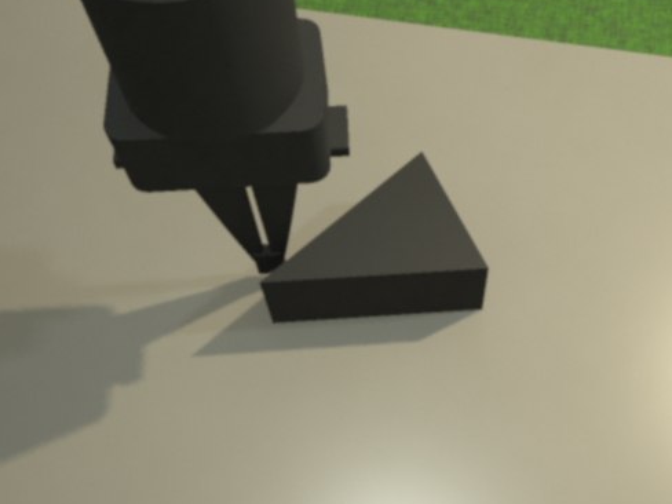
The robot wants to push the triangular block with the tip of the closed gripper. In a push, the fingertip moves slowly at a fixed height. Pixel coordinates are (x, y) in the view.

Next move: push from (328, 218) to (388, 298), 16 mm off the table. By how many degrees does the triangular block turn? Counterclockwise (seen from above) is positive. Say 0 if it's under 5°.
29

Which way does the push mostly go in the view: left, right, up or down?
down
